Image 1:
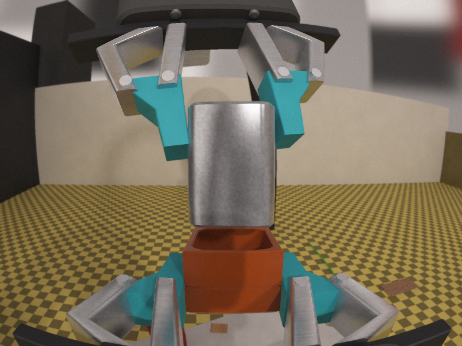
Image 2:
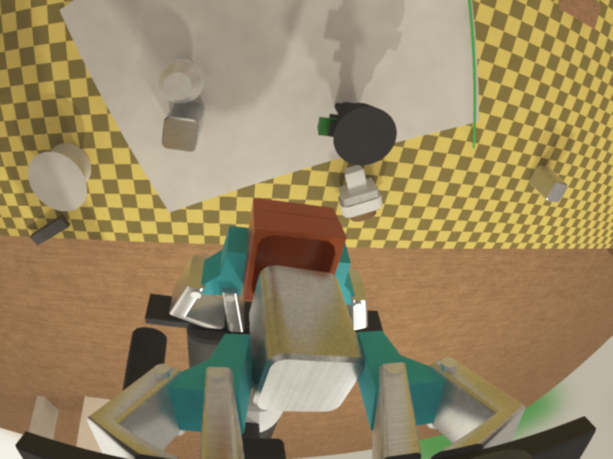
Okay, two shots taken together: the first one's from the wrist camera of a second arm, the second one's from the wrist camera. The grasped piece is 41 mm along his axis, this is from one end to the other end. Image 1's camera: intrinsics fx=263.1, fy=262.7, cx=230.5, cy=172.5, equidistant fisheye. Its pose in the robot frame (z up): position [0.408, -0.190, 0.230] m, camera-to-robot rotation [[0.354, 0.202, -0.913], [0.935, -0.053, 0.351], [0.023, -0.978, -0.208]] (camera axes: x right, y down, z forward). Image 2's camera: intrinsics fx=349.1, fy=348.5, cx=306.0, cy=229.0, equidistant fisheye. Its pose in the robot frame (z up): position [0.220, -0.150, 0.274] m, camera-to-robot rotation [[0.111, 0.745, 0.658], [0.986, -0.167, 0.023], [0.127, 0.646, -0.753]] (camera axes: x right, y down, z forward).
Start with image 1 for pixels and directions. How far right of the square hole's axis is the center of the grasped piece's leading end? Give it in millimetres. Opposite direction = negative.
0.0
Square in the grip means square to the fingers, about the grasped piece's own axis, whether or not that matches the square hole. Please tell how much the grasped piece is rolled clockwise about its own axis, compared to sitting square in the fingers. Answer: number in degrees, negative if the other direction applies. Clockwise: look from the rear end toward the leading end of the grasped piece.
16
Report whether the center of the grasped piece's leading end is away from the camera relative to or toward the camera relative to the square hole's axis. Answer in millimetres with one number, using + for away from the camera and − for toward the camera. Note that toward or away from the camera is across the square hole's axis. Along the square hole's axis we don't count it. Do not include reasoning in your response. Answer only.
-5.9
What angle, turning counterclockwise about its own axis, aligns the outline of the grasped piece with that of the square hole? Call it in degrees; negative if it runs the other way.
4
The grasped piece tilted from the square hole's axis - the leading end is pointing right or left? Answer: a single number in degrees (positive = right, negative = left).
0
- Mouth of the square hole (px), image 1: (232, 237)
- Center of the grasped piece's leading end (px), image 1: (232, 219)
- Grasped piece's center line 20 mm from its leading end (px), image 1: (232, 165)
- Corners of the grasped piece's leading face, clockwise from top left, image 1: (202, 212), (265, 212), (271, 228), (189, 227)
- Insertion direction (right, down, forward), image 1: [0.00, 1.00, 0.04]
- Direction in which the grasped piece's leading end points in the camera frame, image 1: [0.00, 1.00, 0.04]
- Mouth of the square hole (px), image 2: (292, 271)
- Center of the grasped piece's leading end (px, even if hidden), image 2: (292, 297)
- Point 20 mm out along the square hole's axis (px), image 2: (299, 306)
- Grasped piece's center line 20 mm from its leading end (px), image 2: (299, 337)
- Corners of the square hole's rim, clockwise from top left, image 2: (260, 234), (339, 242), (320, 301), (250, 296)
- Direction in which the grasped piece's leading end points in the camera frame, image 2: [-0.15, -0.51, 0.85]
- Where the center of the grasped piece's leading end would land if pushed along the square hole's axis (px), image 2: (289, 282)
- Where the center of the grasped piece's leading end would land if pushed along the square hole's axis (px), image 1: (232, 241)
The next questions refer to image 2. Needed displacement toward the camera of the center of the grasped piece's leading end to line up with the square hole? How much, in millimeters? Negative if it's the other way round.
5.6
